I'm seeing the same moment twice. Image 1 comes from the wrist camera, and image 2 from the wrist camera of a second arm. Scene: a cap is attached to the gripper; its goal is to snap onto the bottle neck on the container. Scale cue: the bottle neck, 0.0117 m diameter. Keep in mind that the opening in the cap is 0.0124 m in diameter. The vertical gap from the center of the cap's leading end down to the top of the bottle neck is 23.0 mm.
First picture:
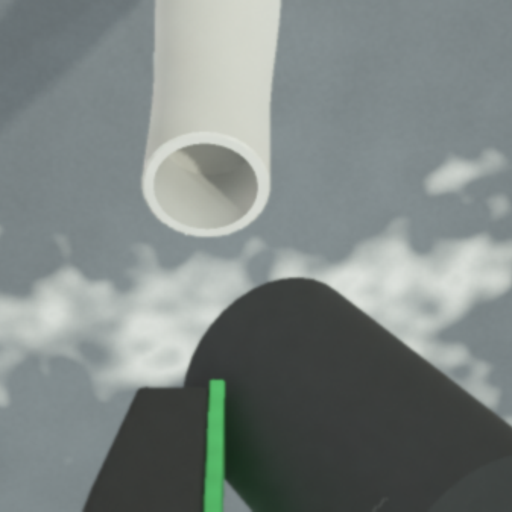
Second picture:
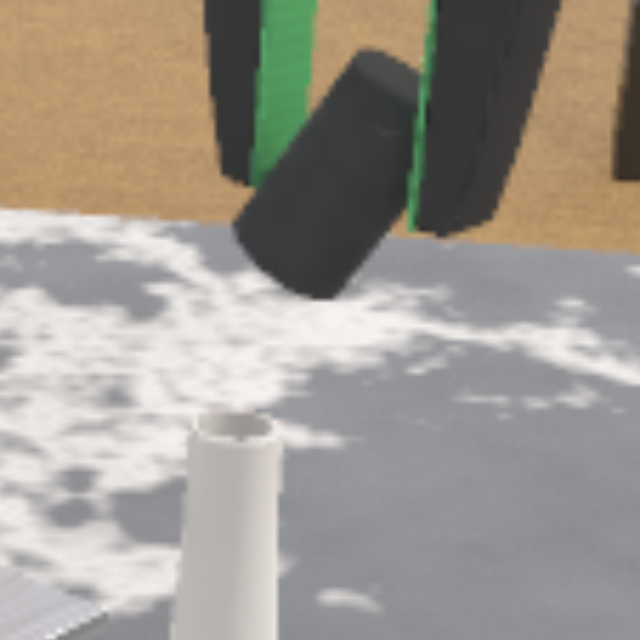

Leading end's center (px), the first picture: (272, 371)
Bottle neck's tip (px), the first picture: (205, 186)
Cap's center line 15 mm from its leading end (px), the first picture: (389, 482)
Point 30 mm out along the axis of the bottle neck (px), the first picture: (188, 443)
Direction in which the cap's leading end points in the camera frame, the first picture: [-0.49, -0.20, 0.85]
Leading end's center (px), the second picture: (285, 258)
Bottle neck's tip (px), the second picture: (236, 425)
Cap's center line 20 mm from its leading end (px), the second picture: (386, 125)
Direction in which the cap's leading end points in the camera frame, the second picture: [-0.50, 0.66, 0.57]
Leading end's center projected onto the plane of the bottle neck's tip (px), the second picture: (273, 438)
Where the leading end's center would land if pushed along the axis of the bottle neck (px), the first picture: (270, 187)
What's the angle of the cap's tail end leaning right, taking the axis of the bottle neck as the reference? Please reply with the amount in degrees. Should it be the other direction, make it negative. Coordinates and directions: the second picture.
+30.6
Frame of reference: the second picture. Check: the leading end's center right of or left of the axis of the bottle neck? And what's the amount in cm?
Right, 0.5 cm
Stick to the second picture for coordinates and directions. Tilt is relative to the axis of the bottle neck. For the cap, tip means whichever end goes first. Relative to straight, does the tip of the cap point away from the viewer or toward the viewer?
away
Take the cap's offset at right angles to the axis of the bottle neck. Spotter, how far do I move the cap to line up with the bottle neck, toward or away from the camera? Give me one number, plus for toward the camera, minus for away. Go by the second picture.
-4 mm
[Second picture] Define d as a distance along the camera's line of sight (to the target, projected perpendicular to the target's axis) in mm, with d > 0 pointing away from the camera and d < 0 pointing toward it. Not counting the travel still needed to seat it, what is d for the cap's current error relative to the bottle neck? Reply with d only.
-4
